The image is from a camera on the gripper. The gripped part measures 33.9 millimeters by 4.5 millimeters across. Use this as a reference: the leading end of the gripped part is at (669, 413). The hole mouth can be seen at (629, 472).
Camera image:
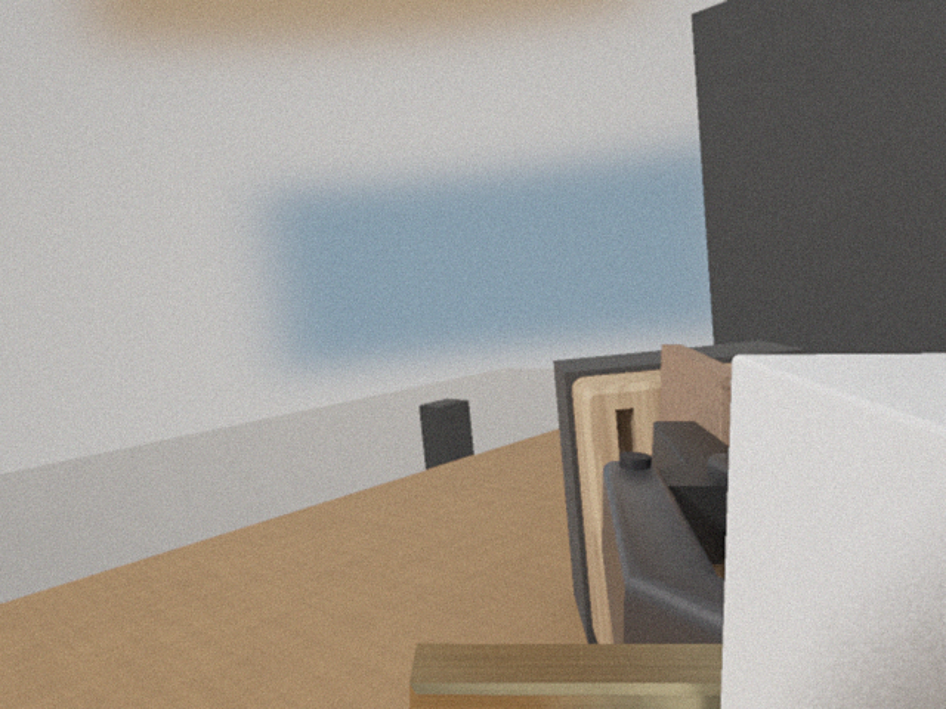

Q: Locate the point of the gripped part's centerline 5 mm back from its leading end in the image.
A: (673, 417)

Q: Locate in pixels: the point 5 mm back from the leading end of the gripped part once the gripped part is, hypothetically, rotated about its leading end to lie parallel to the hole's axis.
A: (674, 416)

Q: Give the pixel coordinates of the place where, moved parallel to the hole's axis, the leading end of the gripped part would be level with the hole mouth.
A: (657, 404)

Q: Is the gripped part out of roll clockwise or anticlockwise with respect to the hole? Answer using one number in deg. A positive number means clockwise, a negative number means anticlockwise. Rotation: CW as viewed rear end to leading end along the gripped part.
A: 5

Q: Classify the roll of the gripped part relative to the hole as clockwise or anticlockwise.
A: clockwise

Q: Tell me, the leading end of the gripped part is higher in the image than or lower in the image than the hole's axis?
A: higher

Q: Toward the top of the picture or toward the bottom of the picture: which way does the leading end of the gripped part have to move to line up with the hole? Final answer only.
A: down
